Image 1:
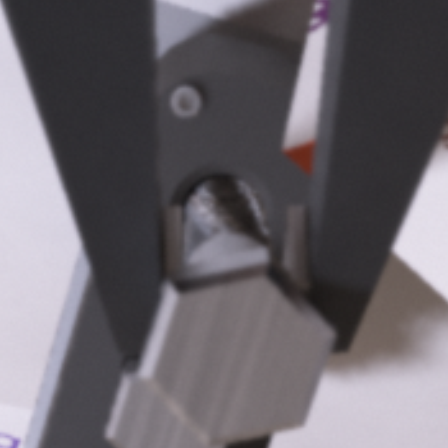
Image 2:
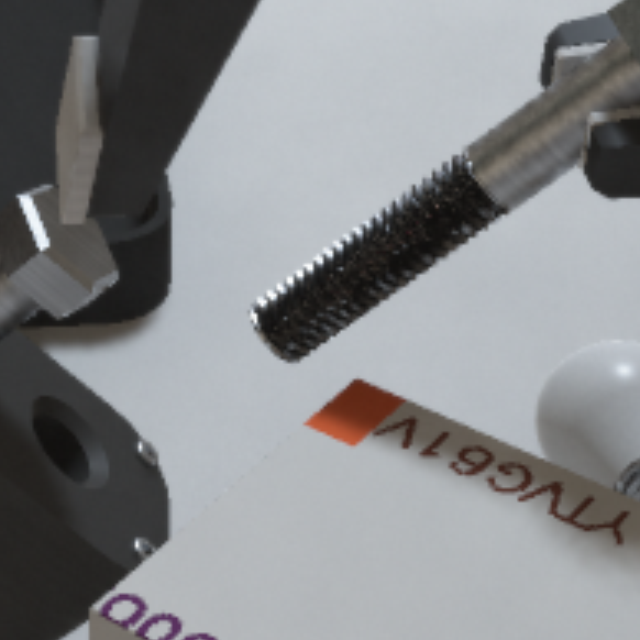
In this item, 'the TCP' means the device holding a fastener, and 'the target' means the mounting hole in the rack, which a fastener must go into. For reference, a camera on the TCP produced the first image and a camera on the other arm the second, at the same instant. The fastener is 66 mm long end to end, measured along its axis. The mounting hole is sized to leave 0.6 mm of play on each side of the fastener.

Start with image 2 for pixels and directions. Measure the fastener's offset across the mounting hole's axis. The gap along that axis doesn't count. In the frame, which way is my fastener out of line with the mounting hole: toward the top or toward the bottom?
bottom
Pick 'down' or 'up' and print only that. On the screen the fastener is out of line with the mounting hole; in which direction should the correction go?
up
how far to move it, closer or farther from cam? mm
closer, 5 mm
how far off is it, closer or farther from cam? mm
farther, 5 mm
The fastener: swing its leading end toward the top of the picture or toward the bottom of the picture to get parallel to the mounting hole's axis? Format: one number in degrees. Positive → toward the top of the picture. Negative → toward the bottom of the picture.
-1
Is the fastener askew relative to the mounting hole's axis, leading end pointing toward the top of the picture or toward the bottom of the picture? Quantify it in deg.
1 degree up
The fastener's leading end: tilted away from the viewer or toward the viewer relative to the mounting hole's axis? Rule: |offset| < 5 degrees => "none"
none
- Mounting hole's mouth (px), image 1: (221, 215)
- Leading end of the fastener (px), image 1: (224, 214)
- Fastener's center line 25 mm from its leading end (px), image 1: (228, 258)
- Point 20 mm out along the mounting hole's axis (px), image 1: (223, 248)
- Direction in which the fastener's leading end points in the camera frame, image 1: [0.00, -0.28, 0.96]
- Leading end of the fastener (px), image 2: (273, 334)
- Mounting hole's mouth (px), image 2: (70, 441)
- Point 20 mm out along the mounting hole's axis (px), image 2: (176, 361)
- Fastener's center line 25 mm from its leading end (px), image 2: (424, 225)
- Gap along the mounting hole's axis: 31 mm
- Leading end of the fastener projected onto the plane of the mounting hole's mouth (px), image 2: (104, 459)
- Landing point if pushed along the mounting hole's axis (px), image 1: (221, 167)
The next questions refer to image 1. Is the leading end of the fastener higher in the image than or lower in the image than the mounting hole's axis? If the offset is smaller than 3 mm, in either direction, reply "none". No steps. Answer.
Higher
